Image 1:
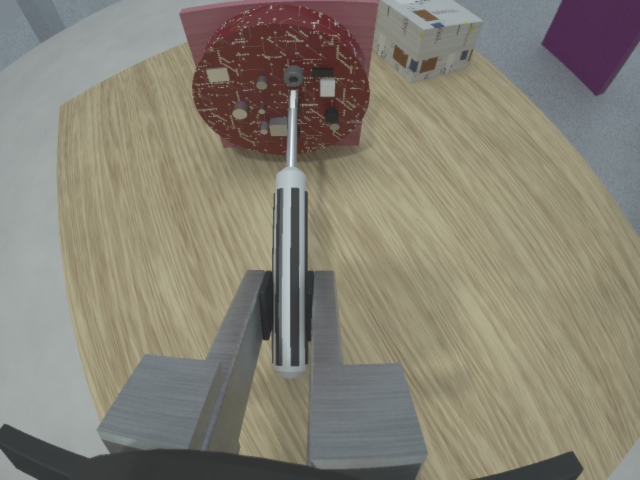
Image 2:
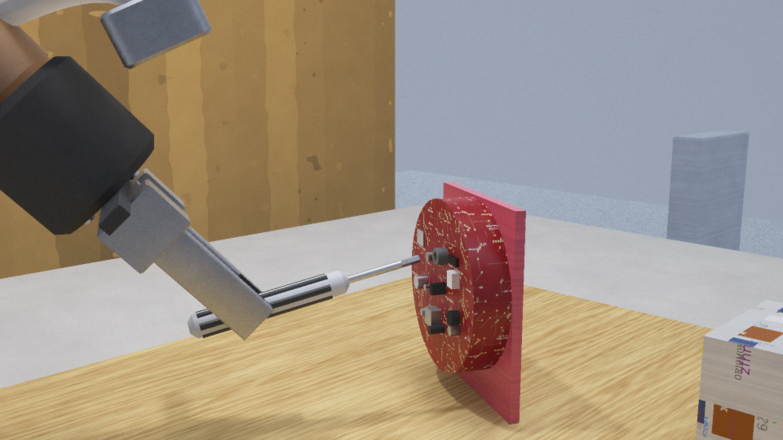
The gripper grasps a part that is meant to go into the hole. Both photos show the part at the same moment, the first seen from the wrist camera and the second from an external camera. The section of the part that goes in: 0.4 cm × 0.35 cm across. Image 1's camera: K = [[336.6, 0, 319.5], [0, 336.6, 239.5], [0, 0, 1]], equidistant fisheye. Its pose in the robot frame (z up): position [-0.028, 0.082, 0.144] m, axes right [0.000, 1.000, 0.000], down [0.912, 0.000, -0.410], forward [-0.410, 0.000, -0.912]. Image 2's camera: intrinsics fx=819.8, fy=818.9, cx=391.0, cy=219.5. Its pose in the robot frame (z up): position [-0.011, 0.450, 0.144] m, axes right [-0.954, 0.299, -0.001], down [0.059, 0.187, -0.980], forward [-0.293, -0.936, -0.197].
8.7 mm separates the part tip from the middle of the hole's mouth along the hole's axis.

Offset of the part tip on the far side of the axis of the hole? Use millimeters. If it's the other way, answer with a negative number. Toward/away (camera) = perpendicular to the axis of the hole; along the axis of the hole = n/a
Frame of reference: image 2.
0
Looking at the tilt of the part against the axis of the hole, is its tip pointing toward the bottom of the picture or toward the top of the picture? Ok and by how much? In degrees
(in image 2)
12° up
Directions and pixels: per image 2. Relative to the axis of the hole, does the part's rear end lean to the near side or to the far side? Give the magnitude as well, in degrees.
3° to the far side
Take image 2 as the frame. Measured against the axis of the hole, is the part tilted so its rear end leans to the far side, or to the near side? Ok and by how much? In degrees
3° to the far side
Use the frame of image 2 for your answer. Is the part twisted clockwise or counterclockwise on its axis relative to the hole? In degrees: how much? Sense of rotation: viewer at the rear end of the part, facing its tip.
Hard to tell from this view: probably between 5° clockwise and 25° counterclockwise. A closer look or another angle would help.
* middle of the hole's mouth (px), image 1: [293, 80]
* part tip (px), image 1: [293, 92]
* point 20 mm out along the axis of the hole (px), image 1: [291, 108]
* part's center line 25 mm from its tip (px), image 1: [291, 140]
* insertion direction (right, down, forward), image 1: [0.00, -0.91, 0.41]
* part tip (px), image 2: [419, 258]
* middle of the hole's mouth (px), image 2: [435, 256]
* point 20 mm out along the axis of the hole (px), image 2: [397, 259]
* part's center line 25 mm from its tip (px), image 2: [372, 272]
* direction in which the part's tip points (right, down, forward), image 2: [0.93, -0.27, 0.25]
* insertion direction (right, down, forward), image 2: [0.95, -0.06, 0.29]
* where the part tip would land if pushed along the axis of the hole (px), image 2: [435, 257]
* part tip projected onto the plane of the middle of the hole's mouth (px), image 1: [294, 80]
